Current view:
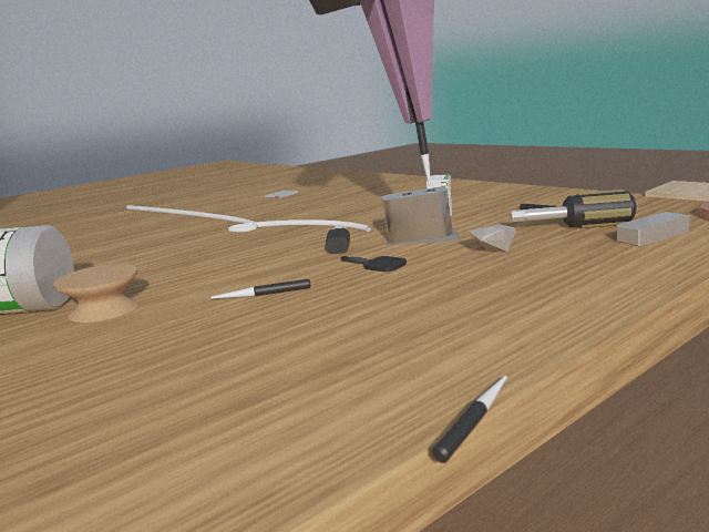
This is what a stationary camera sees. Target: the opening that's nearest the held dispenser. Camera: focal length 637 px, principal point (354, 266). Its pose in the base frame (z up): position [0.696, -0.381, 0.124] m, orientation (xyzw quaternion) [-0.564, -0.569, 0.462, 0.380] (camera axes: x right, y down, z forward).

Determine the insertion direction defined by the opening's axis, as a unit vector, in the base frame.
[0.00, 0.08, -1.00]

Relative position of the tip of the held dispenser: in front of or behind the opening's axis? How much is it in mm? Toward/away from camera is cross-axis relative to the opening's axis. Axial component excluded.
Unclear from this view: probably between 13.0 mm in front and 7.0 mm behind. A closer look or another angle would help.

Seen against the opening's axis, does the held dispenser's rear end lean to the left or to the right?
Left

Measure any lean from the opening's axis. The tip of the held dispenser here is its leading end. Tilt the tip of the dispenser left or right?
Left

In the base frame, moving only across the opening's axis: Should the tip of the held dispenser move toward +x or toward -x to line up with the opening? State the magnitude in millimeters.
Unclear from this view: probably between 5.0 mm -x and 15.0 mm +x. I'd look again from closer, or from another side.

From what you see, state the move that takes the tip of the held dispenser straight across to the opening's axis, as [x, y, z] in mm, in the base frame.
[0.6, 0.4, 0.0]

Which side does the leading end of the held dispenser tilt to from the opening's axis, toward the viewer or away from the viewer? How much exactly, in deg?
Toward, 0.7 degrees

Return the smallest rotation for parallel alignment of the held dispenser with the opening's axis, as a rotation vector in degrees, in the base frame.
[-2, 1, 0]
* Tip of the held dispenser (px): (430, 188)
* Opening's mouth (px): (431, 190)
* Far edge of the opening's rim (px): (431, 189)
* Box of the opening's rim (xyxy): [424, 188, 438, 192]
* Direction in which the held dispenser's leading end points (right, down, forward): [0.19, 0.95, 0.26]
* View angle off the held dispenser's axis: 80.5 degrees
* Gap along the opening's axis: 1.4 mm
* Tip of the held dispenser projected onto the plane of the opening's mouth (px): (430, 190)
